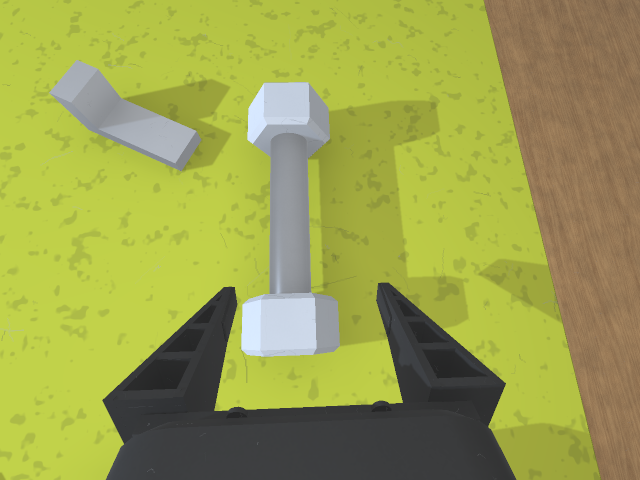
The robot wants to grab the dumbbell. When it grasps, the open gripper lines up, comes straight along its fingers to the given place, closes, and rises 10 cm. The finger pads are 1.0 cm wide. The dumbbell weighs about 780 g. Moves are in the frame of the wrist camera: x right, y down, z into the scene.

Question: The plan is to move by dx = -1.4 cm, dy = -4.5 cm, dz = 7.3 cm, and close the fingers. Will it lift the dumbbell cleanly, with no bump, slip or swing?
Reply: Yes.

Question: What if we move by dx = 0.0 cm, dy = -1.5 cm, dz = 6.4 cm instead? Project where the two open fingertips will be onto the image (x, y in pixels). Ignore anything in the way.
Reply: (262, 253) and (359, 251)

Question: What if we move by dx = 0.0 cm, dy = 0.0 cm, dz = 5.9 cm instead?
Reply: (261, 279) and (360, 276)

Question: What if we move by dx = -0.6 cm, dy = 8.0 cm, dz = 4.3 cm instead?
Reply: (245, 428) and (353, 423)

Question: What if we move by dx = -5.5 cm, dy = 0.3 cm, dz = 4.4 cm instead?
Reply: (156, 287) and (265, 285)

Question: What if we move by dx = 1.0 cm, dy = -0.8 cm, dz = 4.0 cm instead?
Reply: (272, 267) and (382, 264)

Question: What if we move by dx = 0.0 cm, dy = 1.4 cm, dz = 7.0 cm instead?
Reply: (264, 299) and (358, 296)

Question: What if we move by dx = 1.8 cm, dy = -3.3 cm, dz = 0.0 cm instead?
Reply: (279, 218) and (419, 216)
